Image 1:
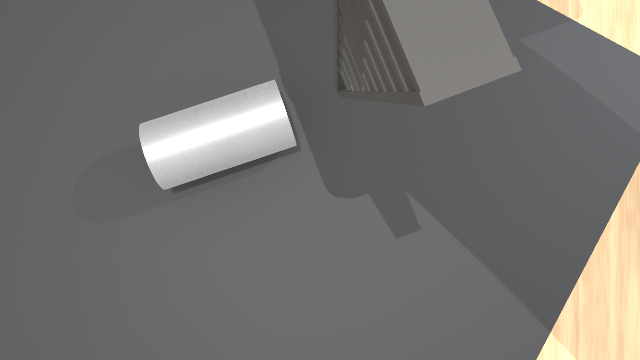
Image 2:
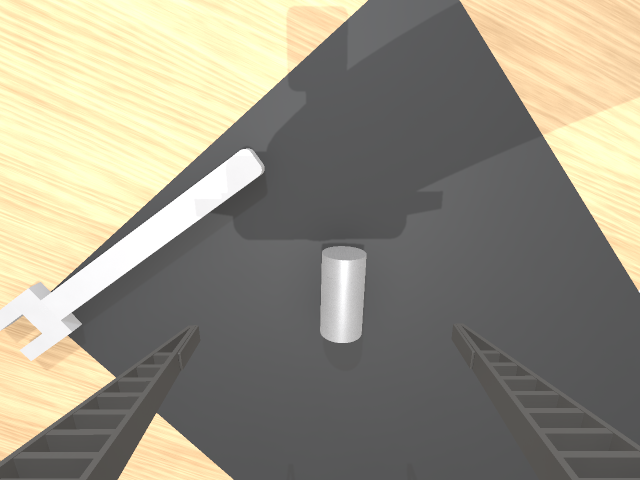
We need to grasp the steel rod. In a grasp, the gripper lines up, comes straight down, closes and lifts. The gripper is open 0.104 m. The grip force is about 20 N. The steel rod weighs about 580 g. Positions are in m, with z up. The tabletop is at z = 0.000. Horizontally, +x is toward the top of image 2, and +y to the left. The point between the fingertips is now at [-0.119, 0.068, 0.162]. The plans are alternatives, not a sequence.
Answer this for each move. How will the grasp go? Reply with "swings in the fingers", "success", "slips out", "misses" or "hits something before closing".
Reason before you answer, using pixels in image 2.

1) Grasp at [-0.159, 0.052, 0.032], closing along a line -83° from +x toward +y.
Open fingertips: [280, 295] and [409, 282]
Their height above the table: 0.032 m
Way in: clear.
The fingers overlap it by 0.005 m from their tips.
They meet a corner or a slope.
That's too steep for friction to hold.
Answer: slips out

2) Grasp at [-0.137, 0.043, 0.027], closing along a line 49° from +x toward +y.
Open fingertips: [305, 219] and [401, 301]
Their height above the table: 0.027 m
Way in: clear.
The fingers overlap it by 0.009 m from their tips.
They meet a corner or a slope.
That's too steep for friction to hold.
Answer: slips out
